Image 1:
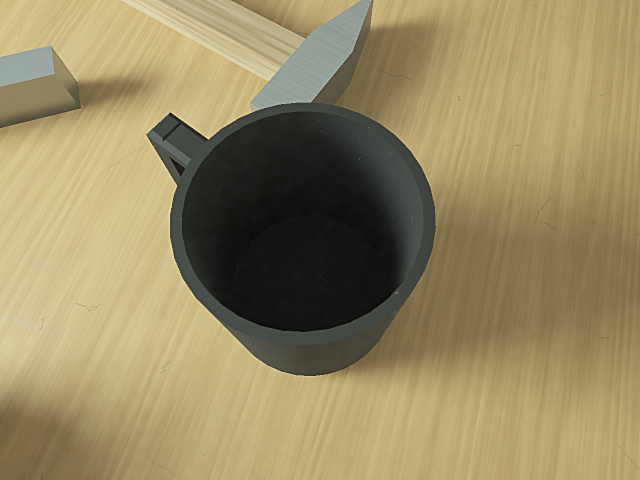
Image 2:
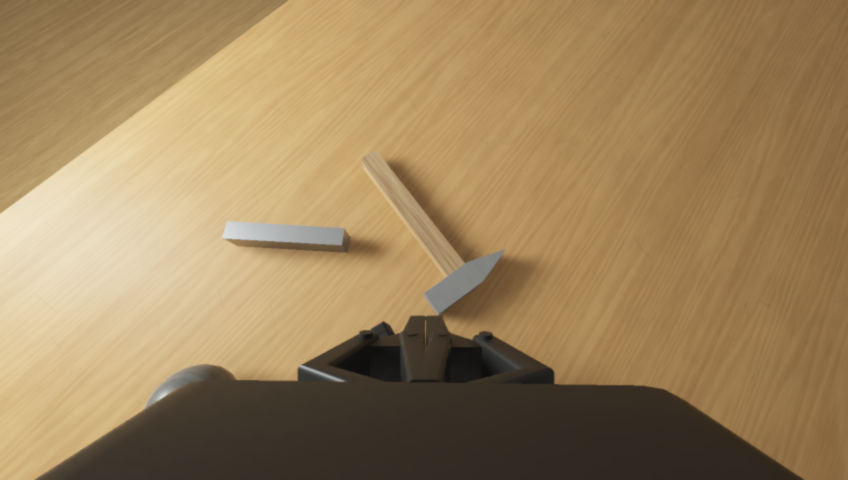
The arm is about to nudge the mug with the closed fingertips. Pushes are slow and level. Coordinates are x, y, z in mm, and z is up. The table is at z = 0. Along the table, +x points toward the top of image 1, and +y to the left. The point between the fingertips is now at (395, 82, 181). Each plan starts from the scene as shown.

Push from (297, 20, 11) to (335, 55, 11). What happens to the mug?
It slides along with almost no turn.

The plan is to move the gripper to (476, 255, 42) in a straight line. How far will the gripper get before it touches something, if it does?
All the way

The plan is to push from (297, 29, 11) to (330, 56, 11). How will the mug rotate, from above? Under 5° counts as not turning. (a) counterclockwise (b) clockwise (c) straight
c

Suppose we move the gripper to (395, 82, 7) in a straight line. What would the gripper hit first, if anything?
The mug
